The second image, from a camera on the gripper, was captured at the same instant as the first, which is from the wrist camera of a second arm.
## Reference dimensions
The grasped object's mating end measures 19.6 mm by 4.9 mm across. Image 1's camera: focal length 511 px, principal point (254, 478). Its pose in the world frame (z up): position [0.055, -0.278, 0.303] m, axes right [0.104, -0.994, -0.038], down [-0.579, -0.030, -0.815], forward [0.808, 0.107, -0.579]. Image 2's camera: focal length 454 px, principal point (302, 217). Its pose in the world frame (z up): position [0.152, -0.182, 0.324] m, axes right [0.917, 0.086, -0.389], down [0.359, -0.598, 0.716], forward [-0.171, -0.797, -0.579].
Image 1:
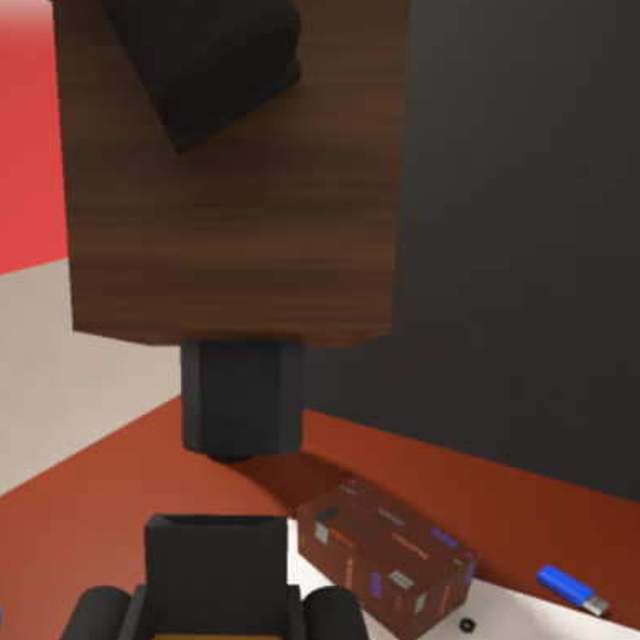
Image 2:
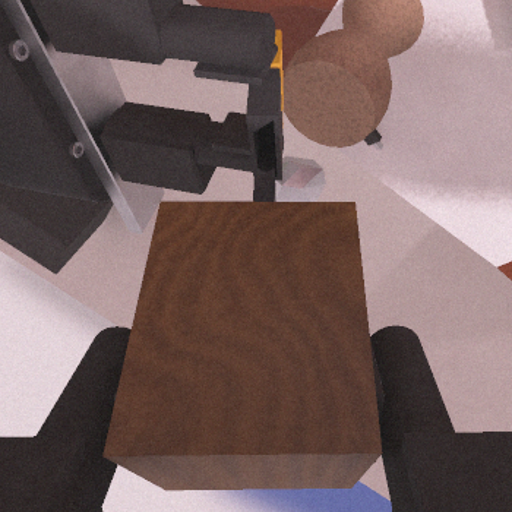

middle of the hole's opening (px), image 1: (218, 520)
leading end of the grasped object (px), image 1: (240, 453)
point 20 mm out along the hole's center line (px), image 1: (217, 396)
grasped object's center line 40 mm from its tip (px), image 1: (241, 175)
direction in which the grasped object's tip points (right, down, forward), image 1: [-0.01, 0.98, 0.21]
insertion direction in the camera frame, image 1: [-0.01, 0.98, 0.21]
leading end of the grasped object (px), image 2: (265, 194)
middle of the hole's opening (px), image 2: (265, 151)
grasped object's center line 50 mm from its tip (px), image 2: (255, 412)
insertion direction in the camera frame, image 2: [-0.01, -0.80, 0.60]
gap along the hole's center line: 11 mm
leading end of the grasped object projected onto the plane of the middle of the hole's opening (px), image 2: (267, 161)
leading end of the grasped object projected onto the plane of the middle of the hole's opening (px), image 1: (240, 520)
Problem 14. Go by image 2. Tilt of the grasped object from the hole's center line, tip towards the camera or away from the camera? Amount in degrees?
0 degrees
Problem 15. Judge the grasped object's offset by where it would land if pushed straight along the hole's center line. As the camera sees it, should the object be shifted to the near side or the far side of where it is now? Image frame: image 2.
the near side
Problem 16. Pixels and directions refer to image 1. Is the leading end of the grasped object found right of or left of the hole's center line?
right
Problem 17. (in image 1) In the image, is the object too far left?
No
